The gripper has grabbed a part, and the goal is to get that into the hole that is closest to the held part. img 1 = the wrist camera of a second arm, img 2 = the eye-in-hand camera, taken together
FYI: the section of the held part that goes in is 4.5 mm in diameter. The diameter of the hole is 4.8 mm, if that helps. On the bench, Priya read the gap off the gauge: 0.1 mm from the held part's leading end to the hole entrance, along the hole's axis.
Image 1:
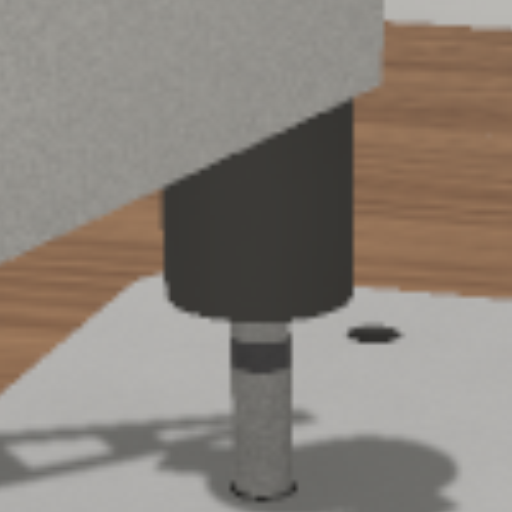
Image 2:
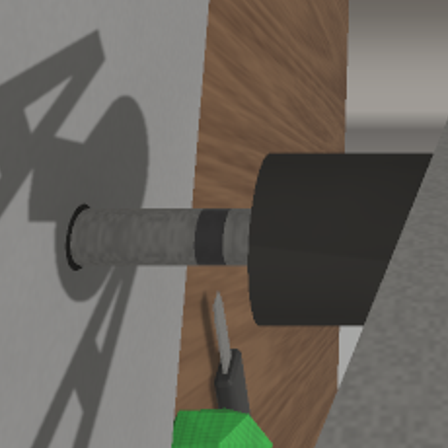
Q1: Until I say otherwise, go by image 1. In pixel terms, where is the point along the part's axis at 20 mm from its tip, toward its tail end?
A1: (258, 231)

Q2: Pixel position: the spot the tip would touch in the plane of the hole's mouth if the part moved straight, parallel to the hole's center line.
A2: (263, 487)

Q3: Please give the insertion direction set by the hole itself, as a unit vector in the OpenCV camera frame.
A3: [-0.03, 0.88, 0.48]

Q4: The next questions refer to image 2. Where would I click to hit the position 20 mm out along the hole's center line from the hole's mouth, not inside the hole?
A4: (321, 236)

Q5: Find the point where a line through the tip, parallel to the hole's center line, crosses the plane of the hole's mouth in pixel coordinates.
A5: (80, 236)

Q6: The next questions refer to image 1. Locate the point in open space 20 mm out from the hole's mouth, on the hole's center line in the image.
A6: (258, 233)

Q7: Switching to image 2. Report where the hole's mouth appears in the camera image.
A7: (80, 236)

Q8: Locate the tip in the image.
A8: (82, 236)

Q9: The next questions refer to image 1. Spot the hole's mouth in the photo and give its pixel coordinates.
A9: (263, 487)

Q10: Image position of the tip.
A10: (263, 485)

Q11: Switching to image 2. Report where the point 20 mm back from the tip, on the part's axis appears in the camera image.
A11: (323, 236)

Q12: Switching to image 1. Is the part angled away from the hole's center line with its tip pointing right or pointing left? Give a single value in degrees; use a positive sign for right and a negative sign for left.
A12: 0
